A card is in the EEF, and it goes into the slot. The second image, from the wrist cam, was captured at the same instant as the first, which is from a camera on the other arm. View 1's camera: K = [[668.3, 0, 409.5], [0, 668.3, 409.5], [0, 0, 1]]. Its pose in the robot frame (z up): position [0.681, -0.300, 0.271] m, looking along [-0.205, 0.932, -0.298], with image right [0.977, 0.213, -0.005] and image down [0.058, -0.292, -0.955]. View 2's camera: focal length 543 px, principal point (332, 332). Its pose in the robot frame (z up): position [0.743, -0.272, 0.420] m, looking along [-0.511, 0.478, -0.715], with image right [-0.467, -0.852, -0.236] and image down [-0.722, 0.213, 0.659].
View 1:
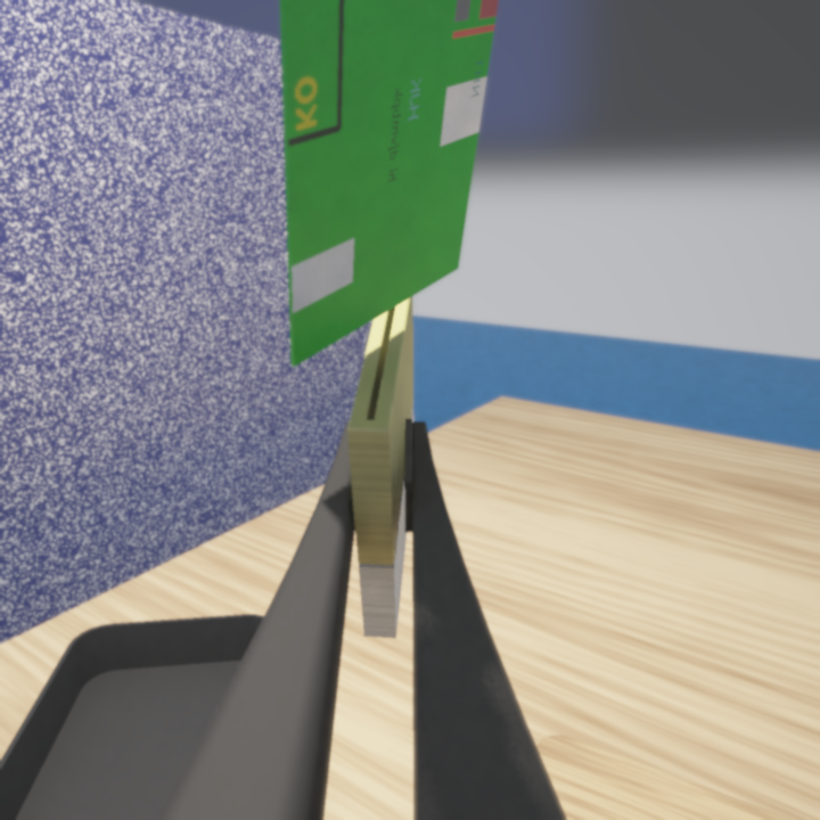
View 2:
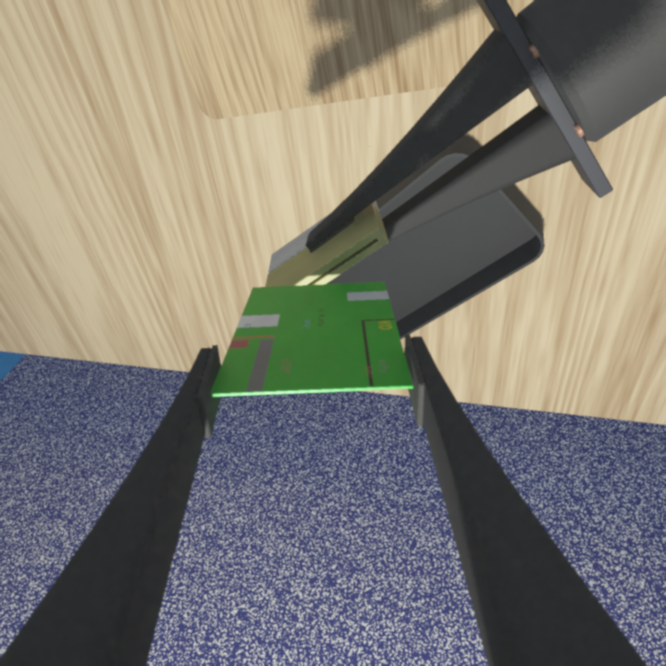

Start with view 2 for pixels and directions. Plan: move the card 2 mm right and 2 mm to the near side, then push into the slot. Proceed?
Not yet. Swing the card's back end 6° to the far side, pivoting on its tip. Twist it 33° counterclockwise, as seen from its back end. Then make that move, and slide it straight in.
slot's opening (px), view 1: (385, 340)
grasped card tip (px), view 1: (385, 311)
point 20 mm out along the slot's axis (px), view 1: (382, 251)
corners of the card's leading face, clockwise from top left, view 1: (296, 362), (451, 270), (455, 271), (299, 364)
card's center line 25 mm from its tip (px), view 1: (393, 195)
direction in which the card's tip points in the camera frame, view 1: [-0.09, 0.77, 0.64]
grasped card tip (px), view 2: (318, 285)
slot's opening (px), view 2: (323, 276)
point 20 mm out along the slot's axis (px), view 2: (323, 297)
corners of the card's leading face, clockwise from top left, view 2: (256, 287), (381, 281), (381, 283), (256, 289)
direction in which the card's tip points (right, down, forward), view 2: [0.00, -0.41, 0.91]
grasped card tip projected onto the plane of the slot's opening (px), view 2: (318, 279)
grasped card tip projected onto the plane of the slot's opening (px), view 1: (385, 334)

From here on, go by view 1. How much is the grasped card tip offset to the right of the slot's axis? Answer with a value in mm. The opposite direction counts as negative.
0
